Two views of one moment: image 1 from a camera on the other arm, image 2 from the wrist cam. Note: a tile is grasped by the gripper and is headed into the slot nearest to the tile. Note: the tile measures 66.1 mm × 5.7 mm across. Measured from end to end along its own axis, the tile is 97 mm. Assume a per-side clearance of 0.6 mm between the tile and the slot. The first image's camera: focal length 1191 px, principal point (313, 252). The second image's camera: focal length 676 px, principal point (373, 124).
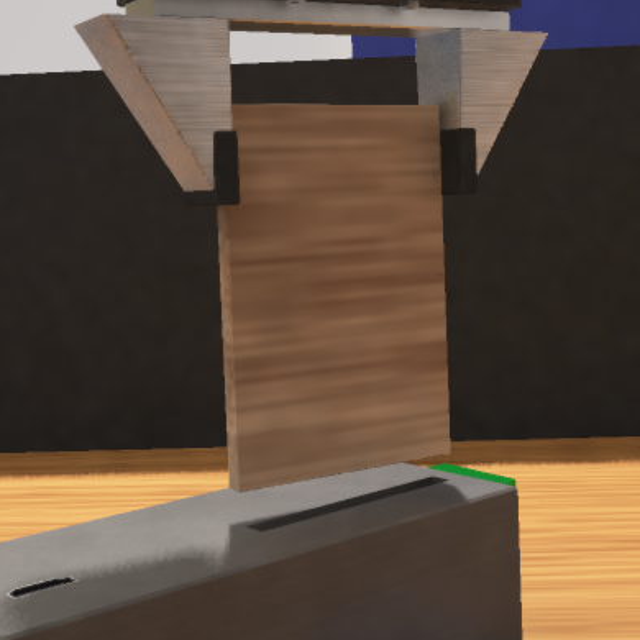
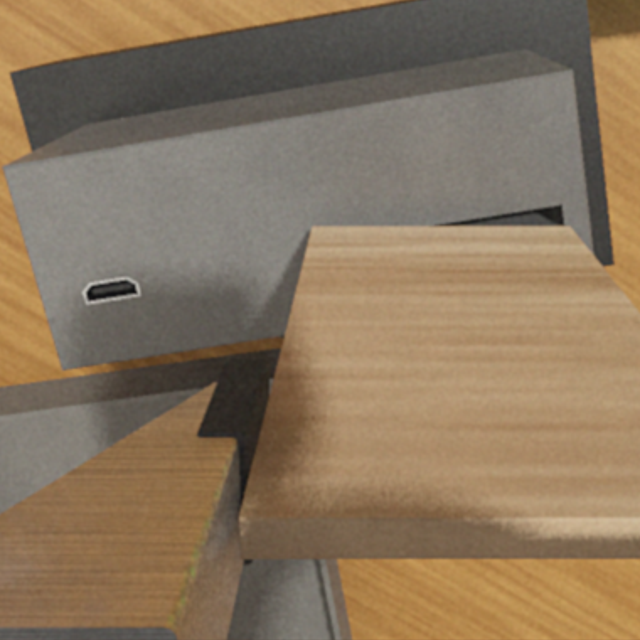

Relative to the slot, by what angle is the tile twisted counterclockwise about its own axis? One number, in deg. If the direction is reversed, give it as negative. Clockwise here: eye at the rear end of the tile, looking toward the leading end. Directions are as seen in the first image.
-10
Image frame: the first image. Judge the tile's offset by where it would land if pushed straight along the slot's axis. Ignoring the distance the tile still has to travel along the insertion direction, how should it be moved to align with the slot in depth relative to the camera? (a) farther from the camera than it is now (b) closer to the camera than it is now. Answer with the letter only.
b
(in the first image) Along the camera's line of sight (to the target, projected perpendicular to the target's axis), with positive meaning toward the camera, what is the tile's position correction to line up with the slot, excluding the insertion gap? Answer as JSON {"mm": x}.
{"mm": 2}
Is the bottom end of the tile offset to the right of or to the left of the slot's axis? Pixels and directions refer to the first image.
Left
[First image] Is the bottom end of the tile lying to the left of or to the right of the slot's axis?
Left
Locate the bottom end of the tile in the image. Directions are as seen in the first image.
(344, 470)
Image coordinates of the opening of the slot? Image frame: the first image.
(353, 501)
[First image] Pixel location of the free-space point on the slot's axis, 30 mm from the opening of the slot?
(349, 389)
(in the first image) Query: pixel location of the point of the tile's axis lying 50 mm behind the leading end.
(337, 283)
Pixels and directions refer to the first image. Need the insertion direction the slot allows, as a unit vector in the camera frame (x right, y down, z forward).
[0.04, 1.00, 0.05]
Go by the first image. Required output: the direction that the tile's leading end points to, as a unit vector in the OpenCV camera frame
[0.04, 1.00, 0.05]
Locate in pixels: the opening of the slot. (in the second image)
(439, 236)
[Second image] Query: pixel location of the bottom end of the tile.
(441, 236)
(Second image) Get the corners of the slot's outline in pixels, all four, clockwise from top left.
(314, 244), (562, 204), (565, 228), (319, 268)
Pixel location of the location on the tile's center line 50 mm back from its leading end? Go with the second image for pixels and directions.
(467, 335)
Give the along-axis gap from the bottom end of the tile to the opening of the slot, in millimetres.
8 mm
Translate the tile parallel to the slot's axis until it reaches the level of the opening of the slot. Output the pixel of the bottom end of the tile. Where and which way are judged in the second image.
(438, 225)
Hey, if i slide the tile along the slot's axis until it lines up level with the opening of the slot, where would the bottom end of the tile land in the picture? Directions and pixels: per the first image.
(346, 499)
